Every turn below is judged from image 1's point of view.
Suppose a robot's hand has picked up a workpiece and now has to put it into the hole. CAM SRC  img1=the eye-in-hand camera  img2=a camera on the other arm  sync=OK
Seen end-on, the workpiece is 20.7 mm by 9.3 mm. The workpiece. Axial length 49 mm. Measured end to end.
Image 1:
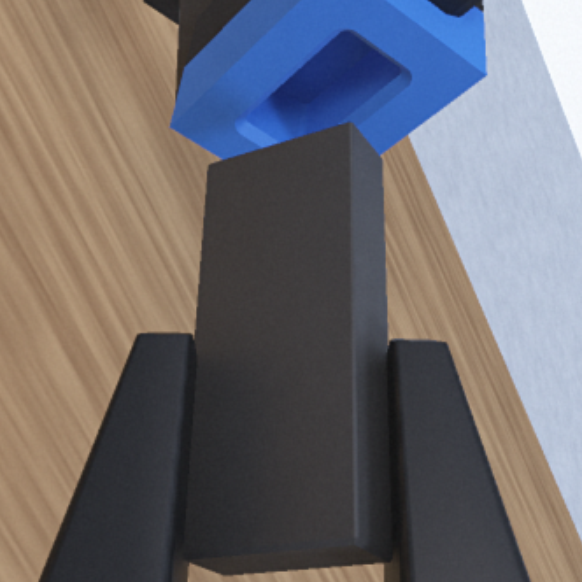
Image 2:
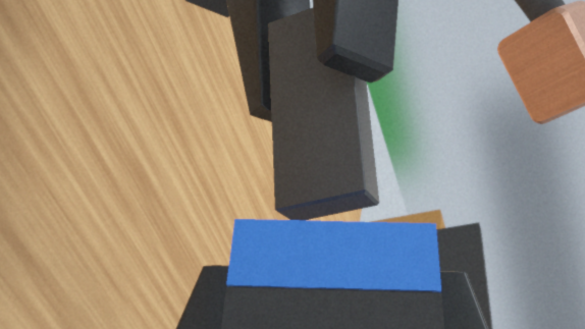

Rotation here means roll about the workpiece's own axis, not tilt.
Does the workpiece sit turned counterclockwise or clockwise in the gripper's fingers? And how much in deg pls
counterclockwise, 29 deg
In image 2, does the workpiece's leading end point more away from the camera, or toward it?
toward
